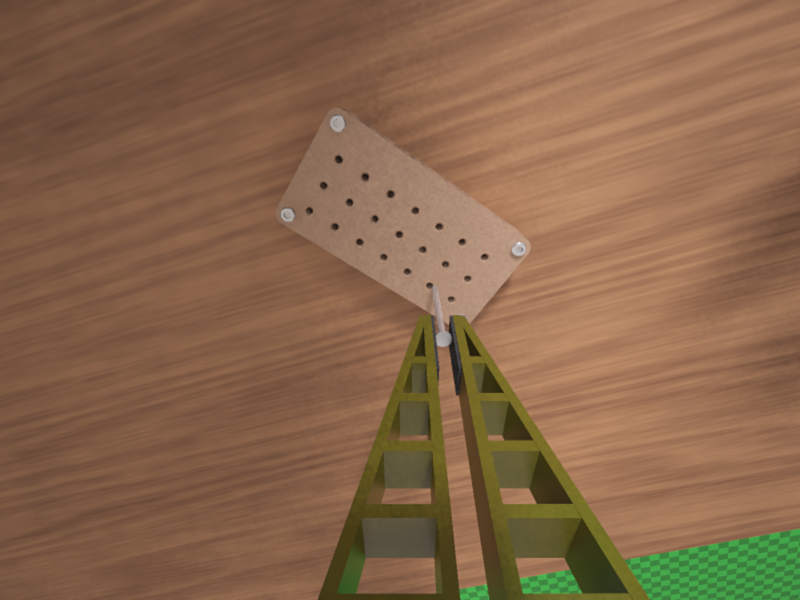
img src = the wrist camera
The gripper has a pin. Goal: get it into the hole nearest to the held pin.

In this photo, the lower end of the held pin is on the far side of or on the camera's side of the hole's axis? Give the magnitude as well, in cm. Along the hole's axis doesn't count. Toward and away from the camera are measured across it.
camera's side, 0.07 cm
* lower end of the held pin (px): x=433, y=285
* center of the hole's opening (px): x=429, y=286
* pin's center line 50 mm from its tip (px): x=443, y=339
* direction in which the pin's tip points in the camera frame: [0.00, -0.41, 0.91]
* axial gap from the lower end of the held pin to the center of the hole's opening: 0.12 cm
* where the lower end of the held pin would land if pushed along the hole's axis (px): x=433, y=284
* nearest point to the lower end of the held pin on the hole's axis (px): x=429, y=287
